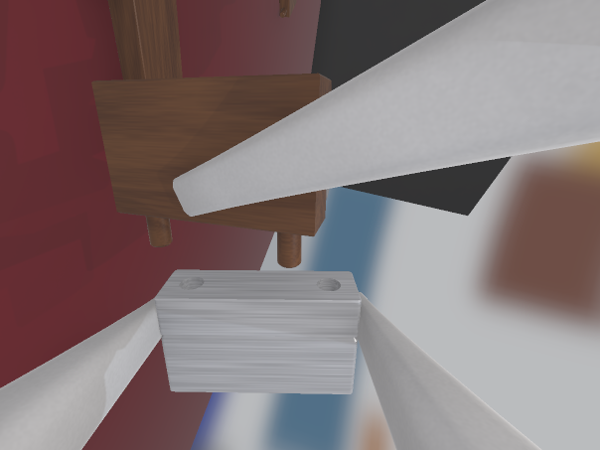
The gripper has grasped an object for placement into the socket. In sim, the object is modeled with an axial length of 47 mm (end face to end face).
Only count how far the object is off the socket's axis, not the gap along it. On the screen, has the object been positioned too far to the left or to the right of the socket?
It has been positioned too far to the left.
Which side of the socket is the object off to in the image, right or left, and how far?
Left, 11 mm
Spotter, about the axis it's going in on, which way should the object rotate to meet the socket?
Counterclockwise
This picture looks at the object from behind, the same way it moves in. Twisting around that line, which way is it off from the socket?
Clockwise.
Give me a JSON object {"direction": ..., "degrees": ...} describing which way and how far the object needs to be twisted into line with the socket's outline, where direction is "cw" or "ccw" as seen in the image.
{"direction": "ccw", "degrees": 17}
